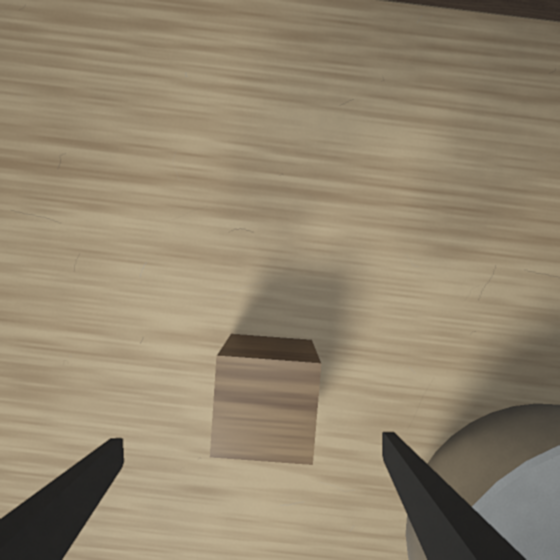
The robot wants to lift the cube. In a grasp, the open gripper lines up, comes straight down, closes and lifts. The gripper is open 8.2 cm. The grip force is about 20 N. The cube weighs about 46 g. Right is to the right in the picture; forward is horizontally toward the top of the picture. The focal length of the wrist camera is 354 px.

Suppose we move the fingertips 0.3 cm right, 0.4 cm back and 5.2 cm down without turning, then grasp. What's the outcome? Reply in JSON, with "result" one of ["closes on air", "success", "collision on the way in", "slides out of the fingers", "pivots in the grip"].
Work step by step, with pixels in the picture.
Open fingertips: (178, 397) and (355, 393)
Their height above the table: 2.2 cm
Way in: clear.
The fingers overlap it by 2.1 cm from their tips.
Width at the pads: 4.3 cm
Once gripped, the pads press on it about 5° from head-on.
Weight: about 46 g
Center of mass: (267, 391), 0.2 cm horizontally from the middle of where it's gripped
The pads can hold that.
Answer: {"result": "success"}

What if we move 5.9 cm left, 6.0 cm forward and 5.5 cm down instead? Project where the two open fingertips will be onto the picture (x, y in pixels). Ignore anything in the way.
(45, 259) and (221, 255)

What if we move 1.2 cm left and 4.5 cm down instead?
(142, 395) and (326, 391)

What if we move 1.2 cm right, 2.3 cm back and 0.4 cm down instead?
(165, 511) and (412, 506)
